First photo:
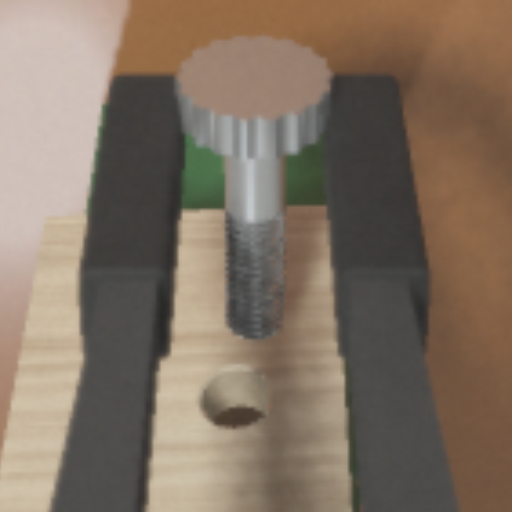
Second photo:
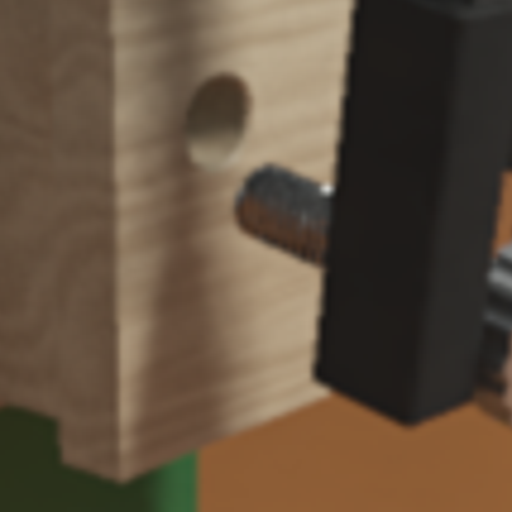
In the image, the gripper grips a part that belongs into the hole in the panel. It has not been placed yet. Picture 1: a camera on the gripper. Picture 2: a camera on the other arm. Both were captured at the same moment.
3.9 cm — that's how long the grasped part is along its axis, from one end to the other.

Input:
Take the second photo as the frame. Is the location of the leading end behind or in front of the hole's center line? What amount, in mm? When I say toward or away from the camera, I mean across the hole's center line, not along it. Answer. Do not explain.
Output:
1 mm in front
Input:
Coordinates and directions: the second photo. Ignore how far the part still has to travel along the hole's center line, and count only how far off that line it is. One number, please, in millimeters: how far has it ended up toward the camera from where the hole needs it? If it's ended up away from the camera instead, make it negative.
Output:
+1 mm
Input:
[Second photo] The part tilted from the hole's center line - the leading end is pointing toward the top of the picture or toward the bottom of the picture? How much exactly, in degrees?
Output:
8 degrees up
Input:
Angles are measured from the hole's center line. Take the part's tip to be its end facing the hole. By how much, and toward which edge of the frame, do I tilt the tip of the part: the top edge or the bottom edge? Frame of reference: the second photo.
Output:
8° toward the bottom edge
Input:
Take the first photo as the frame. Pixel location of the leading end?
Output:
(254, 321)
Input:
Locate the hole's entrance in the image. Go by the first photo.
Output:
(235, 396)
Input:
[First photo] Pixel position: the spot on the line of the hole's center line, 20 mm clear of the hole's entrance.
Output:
(224, 292)
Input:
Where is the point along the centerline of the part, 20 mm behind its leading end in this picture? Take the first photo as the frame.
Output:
(254, 200)
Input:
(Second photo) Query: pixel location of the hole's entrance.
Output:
(220, 121)
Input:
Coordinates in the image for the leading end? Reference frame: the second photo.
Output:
(260, 199)
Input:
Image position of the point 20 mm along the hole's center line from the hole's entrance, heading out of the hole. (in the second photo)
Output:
(381, 160)
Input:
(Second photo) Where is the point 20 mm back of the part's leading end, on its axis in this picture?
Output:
(414, 268)
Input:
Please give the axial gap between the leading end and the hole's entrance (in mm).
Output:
8
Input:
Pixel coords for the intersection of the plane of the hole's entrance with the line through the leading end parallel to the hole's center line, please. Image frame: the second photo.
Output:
(200, 183)
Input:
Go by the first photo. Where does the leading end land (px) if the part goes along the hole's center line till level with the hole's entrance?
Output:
(258, 359)
